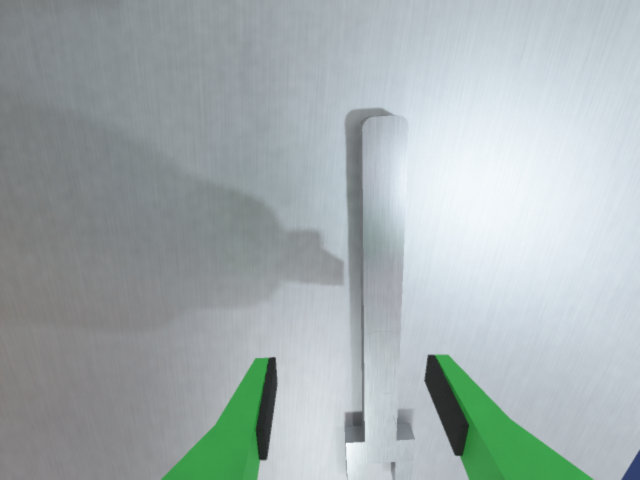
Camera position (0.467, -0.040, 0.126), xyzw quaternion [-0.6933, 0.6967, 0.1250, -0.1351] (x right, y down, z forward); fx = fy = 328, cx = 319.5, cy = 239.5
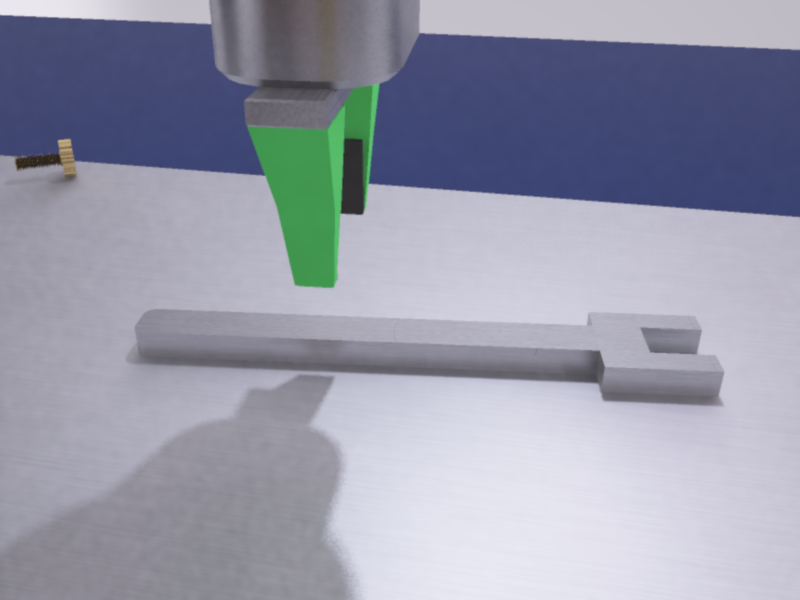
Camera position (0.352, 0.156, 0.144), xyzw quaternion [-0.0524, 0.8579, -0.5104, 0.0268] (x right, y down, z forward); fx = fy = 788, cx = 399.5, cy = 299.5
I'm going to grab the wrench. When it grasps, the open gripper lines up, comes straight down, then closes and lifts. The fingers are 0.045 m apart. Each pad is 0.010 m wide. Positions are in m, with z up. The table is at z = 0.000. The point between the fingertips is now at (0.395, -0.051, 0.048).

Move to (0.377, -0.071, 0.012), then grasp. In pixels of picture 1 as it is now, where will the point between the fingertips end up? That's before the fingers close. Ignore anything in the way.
(388, 338)

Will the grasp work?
No.

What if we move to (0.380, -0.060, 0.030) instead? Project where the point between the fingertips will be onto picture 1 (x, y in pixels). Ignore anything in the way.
(369, 364)

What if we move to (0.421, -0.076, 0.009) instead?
(408, 239)

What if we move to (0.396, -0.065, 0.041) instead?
(392, 348)

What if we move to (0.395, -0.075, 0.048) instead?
(432, 367)
